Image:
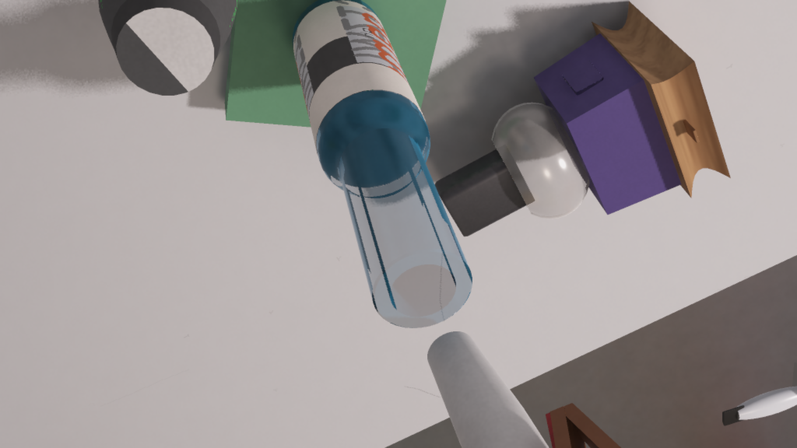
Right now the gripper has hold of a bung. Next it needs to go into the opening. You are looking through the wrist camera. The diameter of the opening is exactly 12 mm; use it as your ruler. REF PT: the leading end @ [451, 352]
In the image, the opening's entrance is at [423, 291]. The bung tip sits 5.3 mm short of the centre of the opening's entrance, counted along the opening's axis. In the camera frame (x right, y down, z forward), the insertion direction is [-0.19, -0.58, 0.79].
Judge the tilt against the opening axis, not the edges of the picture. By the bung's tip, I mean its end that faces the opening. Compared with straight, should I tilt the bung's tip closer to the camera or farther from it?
Closer to the camera.
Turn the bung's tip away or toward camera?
toward
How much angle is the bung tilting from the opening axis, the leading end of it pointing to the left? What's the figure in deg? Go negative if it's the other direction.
+6.4
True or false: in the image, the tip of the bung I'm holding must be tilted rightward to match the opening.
True
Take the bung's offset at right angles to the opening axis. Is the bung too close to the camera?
No.
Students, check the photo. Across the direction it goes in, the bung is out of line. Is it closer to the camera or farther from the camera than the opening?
Farther
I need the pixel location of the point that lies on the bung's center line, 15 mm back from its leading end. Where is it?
[480, 405]
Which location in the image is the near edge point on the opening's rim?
[414, 266]
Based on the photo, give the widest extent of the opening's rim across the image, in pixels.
68 px
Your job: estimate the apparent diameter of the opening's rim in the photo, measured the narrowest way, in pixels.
50 px
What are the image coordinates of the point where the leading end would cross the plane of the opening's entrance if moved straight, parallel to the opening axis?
[444, 332]
